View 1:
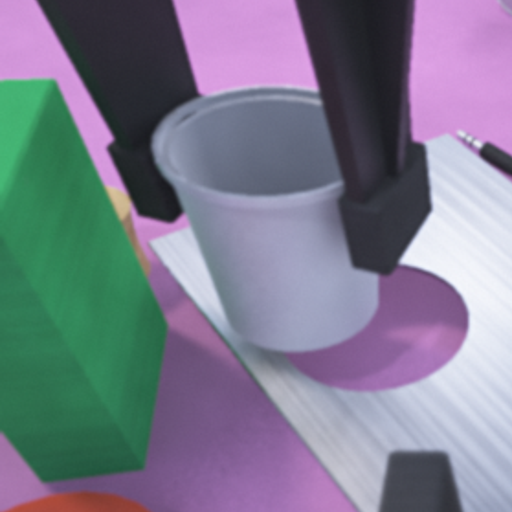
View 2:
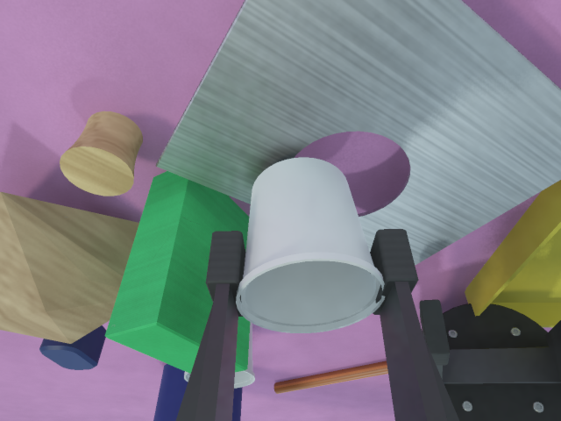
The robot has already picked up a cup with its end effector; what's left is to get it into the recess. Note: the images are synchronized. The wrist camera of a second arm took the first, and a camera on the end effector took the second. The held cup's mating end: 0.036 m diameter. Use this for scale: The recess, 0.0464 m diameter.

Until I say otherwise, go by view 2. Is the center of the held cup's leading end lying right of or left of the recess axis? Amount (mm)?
17.8 mm left
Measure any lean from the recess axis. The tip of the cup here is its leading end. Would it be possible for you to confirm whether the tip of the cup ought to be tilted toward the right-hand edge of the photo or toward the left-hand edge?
It ought to be tilted toward the right-hand edge.
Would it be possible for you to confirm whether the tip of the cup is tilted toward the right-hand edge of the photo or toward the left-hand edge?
It is tilted toward the left-hand edge.
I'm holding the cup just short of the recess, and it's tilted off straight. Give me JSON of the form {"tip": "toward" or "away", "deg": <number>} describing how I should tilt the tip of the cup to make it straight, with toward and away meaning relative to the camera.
{"tip": "toward", "deg": 1.6}
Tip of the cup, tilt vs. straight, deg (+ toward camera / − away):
-1.6°
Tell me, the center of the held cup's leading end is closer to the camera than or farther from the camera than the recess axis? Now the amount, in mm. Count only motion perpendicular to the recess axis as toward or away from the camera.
0.4 mm farther
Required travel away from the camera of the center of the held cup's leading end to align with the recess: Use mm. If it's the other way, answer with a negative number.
-0.4
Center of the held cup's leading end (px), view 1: (302, 299)
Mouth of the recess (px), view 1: (376, 321)
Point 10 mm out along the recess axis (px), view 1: (371, 291)
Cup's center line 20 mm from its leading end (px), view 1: (290, 233)
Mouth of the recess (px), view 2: (347, 180)
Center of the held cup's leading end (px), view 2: (300, 194)
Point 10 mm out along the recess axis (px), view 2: (350, 200)
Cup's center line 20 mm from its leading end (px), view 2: (304, 237)
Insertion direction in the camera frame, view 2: [-0.01, -0.76, 0.65]
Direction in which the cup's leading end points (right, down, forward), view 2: [-0.05, -0.73, 0.68]
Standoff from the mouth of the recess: 4.3 mm
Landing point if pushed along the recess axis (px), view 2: (299, 185)
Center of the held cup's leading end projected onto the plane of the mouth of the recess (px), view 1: (306, 312)
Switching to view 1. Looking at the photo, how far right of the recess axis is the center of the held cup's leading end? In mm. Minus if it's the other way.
-16.0
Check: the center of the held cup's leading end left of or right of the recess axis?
Left
